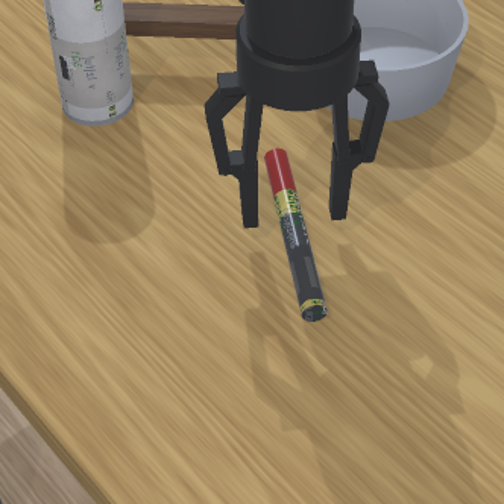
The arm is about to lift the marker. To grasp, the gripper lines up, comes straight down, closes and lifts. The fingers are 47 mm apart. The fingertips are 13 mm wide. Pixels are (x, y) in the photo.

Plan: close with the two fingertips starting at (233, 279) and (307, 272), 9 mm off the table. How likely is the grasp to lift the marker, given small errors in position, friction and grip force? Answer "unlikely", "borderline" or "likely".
unlikely
